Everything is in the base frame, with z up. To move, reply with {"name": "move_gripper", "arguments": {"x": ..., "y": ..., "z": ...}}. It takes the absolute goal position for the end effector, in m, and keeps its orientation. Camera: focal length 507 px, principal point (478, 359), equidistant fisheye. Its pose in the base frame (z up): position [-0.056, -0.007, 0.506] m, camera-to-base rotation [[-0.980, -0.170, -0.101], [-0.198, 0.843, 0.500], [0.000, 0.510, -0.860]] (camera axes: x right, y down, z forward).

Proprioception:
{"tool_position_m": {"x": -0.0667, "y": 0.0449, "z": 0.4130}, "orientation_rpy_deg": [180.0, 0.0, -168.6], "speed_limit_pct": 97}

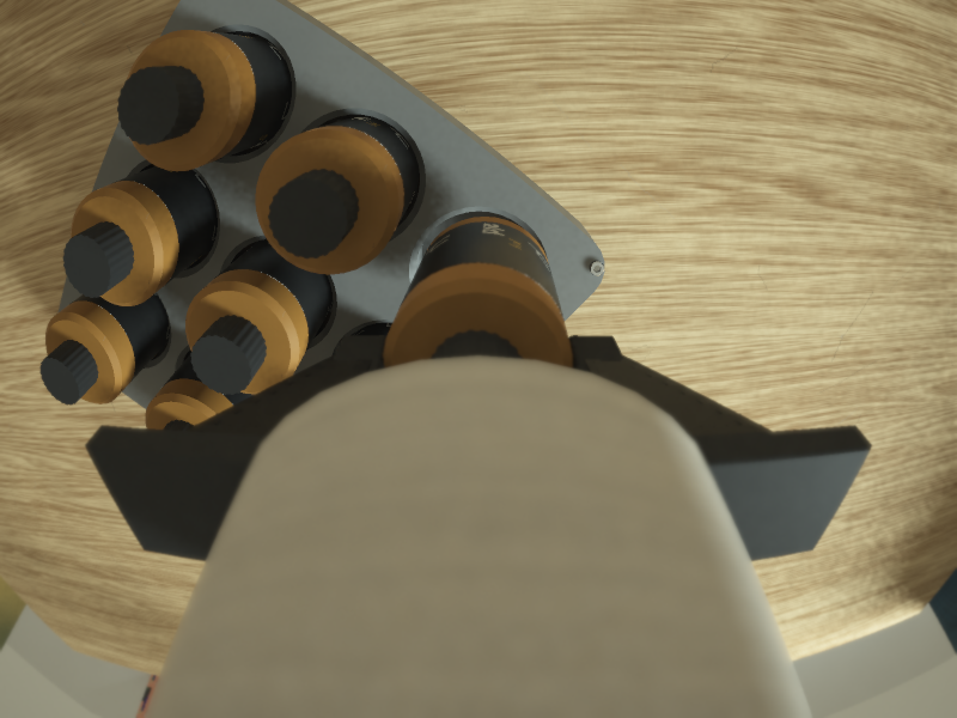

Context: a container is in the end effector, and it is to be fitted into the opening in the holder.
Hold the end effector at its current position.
{"name": "move_gripper", "arguments": {"x": -0.0667, "y": 0.0449, "z": 0.4130}}
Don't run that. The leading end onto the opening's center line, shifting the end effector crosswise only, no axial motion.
{"name": "move_gripper", "arguments": {"x": -0.0657, "y": 0.0493, "z": 0.4130}}
